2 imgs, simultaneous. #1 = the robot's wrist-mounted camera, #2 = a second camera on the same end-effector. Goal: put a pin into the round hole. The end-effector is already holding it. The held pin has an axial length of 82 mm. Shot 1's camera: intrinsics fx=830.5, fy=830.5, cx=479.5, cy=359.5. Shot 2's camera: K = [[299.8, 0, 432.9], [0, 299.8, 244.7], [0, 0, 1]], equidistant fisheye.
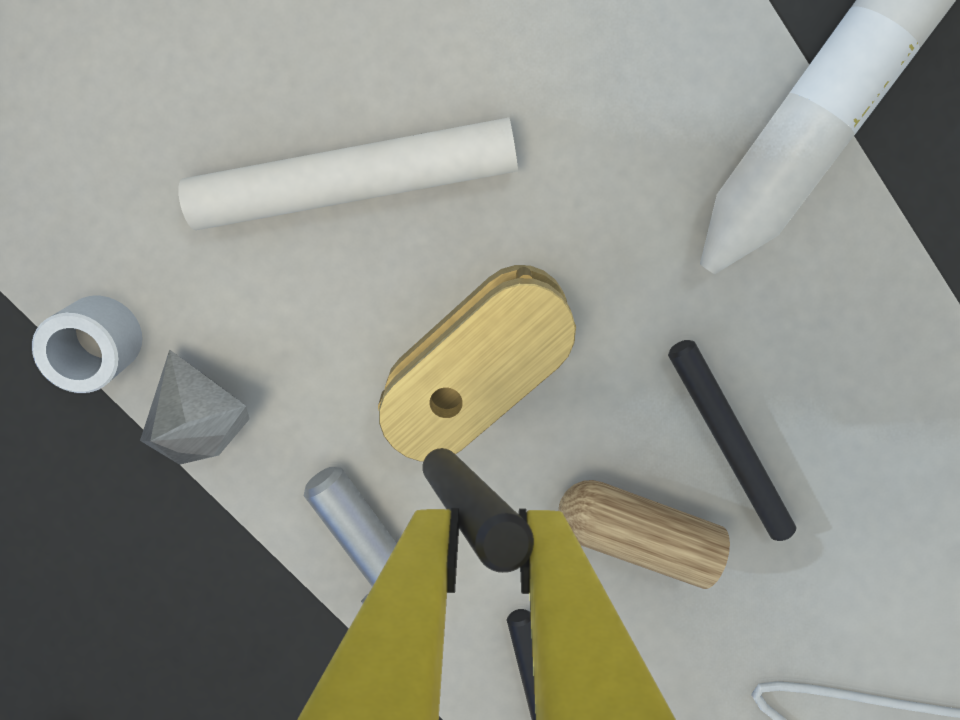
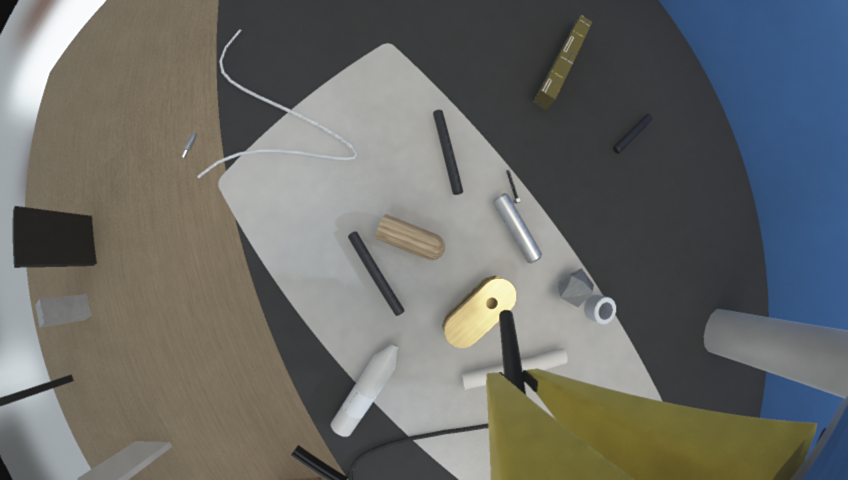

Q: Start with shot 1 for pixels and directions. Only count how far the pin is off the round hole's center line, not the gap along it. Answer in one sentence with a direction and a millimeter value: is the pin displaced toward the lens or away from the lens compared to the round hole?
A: It is displaced 0.6 mm toward the lens.
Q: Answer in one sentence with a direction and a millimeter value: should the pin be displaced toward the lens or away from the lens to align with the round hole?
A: It should be displaced 0.6 mm away from the lens.
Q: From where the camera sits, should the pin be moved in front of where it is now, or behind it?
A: behind
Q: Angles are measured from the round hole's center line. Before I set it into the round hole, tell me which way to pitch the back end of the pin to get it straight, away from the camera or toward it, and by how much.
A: Away from the camera by 19°
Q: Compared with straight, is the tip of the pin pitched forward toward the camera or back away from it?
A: The tip is pitched back away from the camera.
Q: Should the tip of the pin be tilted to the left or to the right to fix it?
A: The tip should be tilted to the right.
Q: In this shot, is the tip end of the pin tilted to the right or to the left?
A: It's tilted to the left.
